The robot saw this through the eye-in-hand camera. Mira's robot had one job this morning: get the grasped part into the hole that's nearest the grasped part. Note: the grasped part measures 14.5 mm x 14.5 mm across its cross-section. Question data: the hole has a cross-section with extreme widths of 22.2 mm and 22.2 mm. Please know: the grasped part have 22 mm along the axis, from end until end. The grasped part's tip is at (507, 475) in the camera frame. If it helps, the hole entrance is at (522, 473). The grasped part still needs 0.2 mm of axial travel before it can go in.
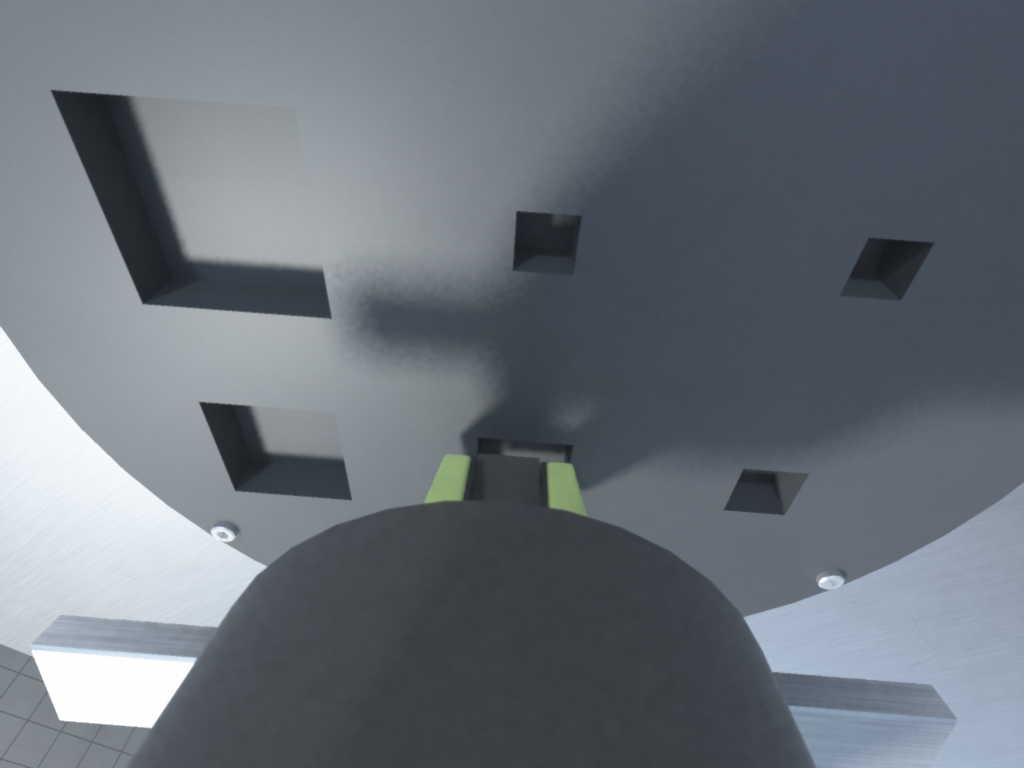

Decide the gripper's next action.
Shift the grasped part 4 mm right. Then slide it straight in.

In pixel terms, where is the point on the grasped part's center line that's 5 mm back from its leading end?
(506, 490)

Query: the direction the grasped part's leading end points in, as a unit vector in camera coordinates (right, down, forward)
[0.05, -0.61, 0.79]

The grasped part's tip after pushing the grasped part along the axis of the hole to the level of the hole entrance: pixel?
(507, 474)

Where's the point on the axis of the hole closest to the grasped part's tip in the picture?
(522, 474)
